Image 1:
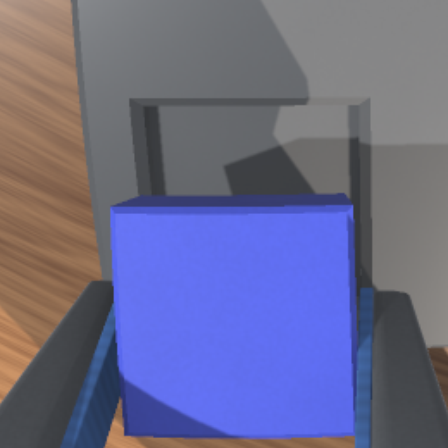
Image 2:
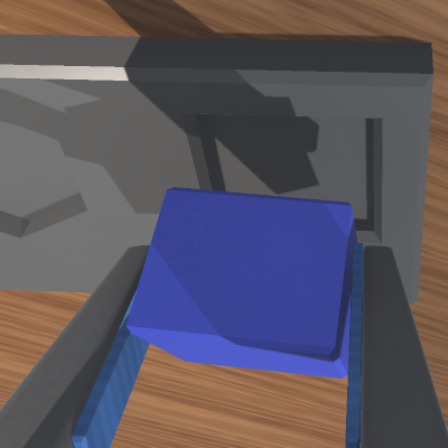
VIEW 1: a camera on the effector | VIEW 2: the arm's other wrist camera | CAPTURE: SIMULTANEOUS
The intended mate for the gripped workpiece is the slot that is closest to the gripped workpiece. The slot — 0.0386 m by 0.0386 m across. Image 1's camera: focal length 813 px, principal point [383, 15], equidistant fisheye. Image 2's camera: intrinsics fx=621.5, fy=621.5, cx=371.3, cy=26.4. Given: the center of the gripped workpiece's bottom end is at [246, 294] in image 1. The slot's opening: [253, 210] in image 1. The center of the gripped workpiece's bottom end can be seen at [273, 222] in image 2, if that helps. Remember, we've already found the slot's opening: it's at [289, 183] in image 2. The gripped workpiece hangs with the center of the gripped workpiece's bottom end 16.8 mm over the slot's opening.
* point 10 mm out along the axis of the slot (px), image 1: [247, 234]
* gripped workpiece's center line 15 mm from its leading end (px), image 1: [239, 313]
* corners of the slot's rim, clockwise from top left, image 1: [140, 109], [359, 108], [362, 301], [161, 299]
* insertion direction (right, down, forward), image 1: [-0.04, -0.19, 0.98]
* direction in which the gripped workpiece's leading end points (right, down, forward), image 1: [-0.10, 0.15, 0.98]
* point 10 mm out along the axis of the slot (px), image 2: [282, 219]
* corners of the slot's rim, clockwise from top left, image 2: [192, 120], [373, 124], [373, 238], [218, 233]
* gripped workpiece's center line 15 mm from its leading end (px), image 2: [258, 302]
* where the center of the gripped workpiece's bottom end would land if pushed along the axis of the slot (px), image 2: [286, 159]
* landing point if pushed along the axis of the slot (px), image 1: [256, 248]
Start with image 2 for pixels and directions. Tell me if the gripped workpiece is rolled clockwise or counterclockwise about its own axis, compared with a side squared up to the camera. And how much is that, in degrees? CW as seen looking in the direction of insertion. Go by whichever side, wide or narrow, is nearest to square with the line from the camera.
12° counterclockwise
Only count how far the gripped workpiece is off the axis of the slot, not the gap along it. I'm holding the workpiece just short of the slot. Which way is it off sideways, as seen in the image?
Left.
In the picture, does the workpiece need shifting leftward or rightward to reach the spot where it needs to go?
It needs shifting rightward.
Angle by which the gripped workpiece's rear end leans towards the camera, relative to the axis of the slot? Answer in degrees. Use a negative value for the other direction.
-20
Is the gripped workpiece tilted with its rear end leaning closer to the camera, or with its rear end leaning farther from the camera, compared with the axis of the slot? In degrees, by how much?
20° farther
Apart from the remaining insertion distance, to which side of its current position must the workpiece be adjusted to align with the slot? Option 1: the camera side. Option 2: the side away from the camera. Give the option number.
2
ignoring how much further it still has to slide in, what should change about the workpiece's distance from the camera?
make it farther
